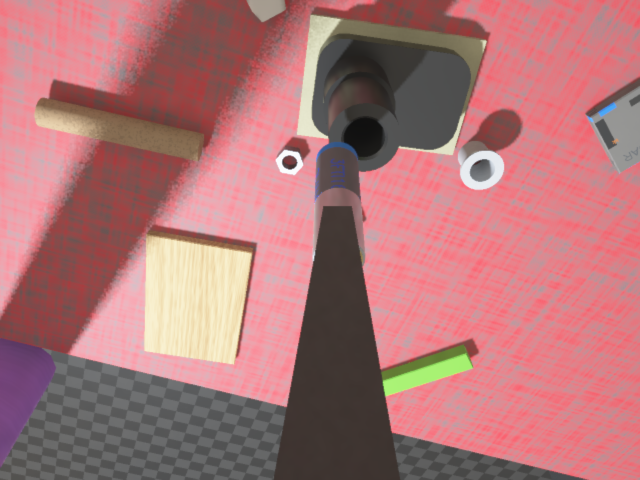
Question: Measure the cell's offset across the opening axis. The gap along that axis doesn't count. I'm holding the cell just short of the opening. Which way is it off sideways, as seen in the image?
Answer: Left.
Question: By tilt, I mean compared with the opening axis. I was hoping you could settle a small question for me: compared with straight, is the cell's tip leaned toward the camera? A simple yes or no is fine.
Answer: Yes
